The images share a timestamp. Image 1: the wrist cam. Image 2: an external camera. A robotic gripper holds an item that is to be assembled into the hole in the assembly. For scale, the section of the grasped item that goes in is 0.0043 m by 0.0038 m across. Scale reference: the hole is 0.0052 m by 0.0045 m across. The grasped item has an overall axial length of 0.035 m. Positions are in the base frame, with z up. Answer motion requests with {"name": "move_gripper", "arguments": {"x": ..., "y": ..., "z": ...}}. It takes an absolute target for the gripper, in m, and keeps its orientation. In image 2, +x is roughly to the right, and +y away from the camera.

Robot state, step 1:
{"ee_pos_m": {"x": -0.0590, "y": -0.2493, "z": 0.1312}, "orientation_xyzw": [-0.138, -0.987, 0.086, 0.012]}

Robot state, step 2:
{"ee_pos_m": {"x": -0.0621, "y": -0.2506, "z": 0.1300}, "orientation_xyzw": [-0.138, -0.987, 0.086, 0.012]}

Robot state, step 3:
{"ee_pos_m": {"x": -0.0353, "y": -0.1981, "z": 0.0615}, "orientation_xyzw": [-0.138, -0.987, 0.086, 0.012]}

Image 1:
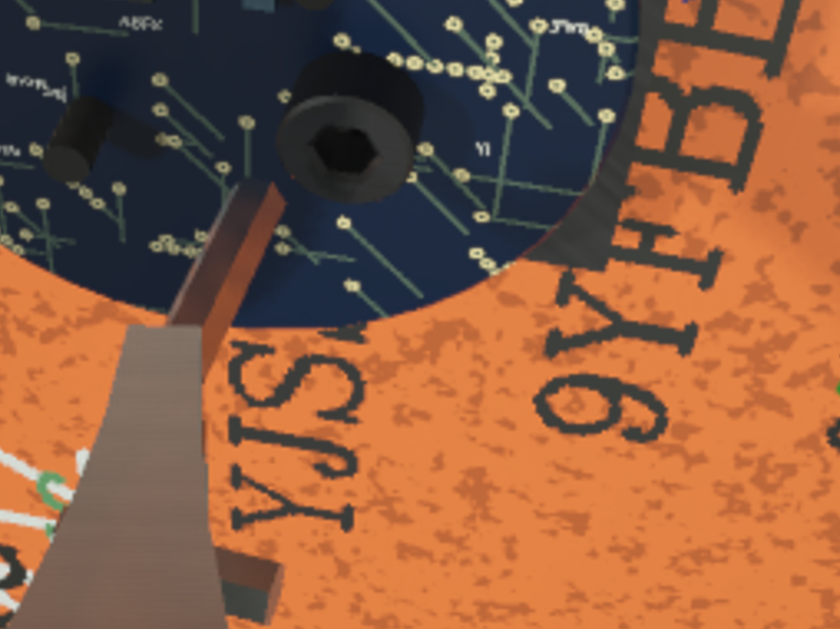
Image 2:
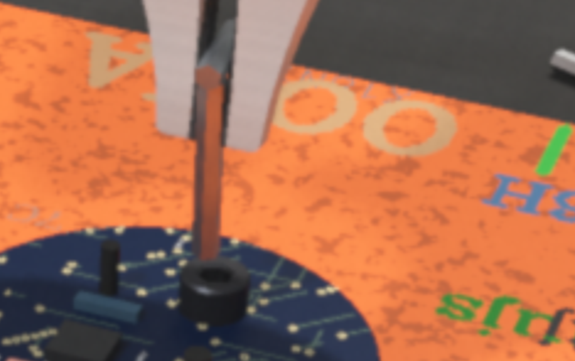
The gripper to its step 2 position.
{"name": "move_gripper", "arguments": {"x": -0.0621, "y": -0.2506, "z": 0.1300}}

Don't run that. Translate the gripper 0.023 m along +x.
{"name": "move_gripper", "arguments": {"x": -0.0123, "y": -0.1981, "z": 0.0615}}

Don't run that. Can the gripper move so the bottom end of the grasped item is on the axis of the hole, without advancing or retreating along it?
{"name": "move_gripper", "arguments": {"x": -0.0336, "y": -0.1932, "z": 0.0615}}
